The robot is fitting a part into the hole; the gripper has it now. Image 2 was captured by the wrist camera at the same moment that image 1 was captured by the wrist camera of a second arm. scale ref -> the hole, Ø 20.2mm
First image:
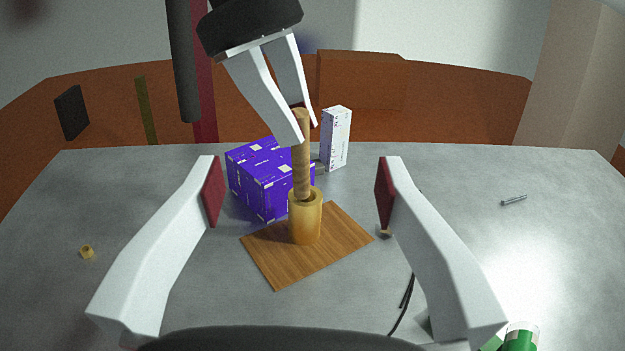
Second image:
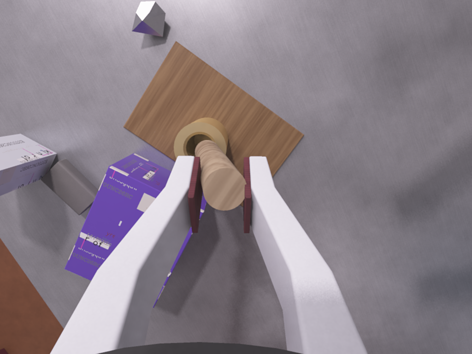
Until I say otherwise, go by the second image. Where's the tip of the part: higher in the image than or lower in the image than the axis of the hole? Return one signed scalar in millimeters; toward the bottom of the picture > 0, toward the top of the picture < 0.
+1.7
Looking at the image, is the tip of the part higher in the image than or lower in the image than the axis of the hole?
Lower
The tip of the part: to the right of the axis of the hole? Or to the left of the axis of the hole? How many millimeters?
Right, 5.6 mm
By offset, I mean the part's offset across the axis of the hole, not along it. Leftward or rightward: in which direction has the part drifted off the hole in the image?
Rightward
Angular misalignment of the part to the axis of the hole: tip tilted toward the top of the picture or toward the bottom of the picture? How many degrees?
Down, 1 degree
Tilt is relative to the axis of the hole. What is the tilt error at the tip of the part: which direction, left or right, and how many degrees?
Left, 9°
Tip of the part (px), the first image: (301, 193)
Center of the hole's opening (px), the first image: (305, 195)
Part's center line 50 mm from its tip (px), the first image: (300, 156)
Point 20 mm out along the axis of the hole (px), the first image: (305, 179)
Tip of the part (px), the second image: (207, 152)
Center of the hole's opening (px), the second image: (200, 148)
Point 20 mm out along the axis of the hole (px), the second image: (196, 153)
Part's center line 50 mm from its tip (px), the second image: (214, 166)
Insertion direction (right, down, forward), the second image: [0.00, -0.24, 0.97]
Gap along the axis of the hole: 5.7 mm
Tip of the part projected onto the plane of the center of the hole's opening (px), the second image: (208, 151)
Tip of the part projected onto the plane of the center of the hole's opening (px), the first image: (301, 197)
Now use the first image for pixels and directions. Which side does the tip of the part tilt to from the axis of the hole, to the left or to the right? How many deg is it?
Right, 2 degrees
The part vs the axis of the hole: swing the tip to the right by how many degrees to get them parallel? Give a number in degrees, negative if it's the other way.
-2
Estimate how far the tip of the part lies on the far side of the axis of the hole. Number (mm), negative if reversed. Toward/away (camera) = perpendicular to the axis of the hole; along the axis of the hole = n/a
-4.6
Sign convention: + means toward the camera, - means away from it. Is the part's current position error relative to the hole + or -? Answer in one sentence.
The error is +.
